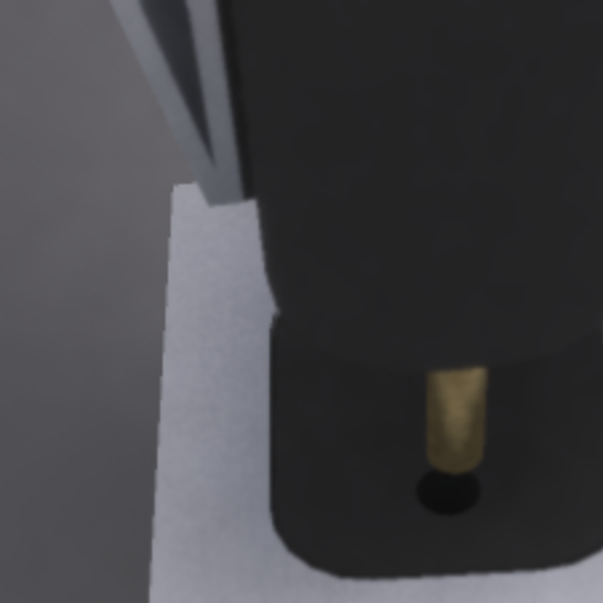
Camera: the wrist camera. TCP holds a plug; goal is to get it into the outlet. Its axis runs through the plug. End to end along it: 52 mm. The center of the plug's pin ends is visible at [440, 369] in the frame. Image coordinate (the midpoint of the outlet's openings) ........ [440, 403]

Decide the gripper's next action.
Roll the plug 3° clockwise, as seen from its tail end. Then slide it straight in.

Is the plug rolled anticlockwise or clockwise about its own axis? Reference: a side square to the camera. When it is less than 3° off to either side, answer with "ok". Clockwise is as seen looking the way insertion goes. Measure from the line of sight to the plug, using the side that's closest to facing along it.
Anticlockwise

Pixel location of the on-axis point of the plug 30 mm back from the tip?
[443, 41]

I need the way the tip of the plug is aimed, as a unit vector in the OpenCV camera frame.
[0.15, 0.55, 0.82]

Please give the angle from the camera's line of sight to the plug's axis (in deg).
44°

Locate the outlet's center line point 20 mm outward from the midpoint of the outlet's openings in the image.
[442, 214]

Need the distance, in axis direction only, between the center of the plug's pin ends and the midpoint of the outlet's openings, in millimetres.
4 mm

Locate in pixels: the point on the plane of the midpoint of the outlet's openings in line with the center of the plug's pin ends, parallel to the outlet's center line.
[440, 400]

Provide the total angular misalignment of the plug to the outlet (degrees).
0°
